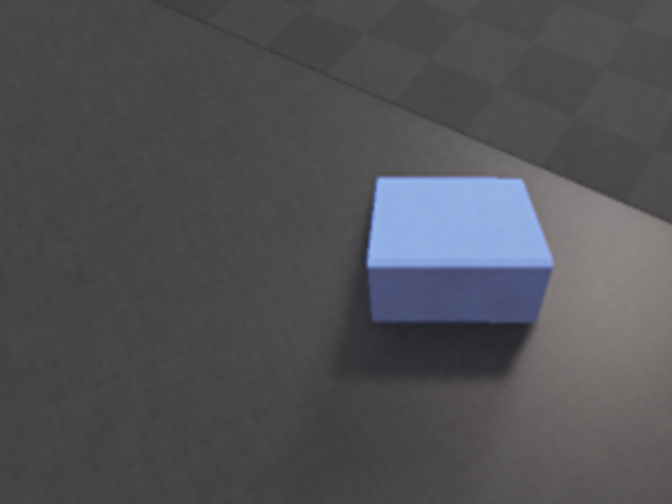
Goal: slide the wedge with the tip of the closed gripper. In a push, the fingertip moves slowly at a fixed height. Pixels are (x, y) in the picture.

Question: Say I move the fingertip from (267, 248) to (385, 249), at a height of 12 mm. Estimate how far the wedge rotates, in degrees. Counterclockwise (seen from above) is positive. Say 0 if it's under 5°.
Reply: 0
